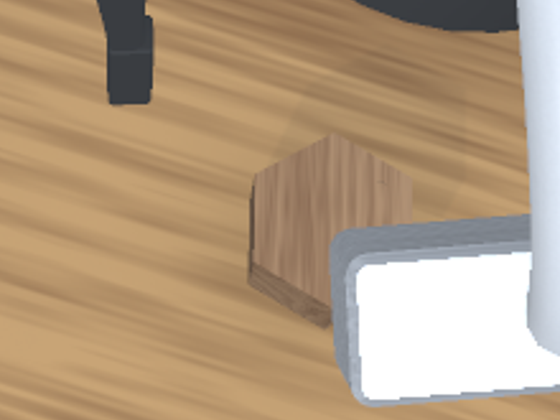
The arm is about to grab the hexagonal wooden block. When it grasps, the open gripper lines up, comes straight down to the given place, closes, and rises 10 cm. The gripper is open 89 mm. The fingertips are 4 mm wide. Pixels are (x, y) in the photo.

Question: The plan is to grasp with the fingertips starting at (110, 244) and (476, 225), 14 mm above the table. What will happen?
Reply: It's held firmly, and lifts cleanly.
